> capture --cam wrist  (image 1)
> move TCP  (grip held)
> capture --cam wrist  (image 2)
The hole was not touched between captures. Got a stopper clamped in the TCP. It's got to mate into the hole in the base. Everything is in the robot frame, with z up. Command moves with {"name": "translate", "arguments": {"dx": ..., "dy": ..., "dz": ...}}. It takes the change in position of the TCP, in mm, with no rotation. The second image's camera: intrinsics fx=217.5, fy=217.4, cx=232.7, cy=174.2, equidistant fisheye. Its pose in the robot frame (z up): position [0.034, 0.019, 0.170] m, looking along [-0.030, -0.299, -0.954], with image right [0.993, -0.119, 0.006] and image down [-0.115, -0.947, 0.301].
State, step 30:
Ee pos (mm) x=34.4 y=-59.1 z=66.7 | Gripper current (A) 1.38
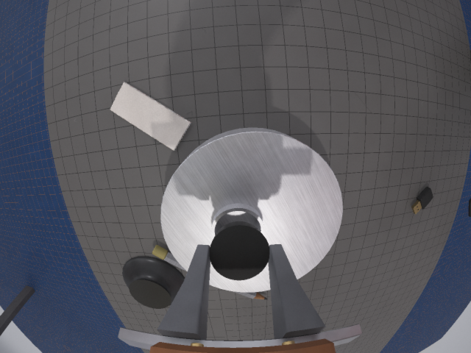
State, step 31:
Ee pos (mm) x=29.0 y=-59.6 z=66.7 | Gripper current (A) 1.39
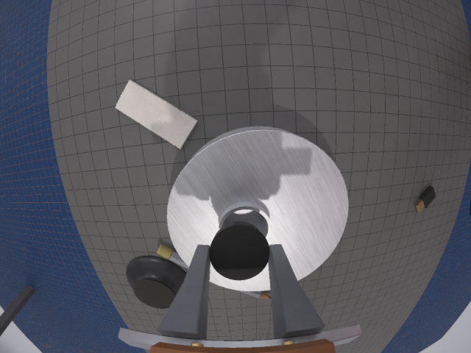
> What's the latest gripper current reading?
1.39 A
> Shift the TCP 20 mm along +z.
{"name": "translate", "arguments": {"dx": 0.0, "dy": 0.0, "dz": 20.0}}
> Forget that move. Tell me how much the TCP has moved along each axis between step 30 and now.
x=-5.4 y=-0.5 z=0.0
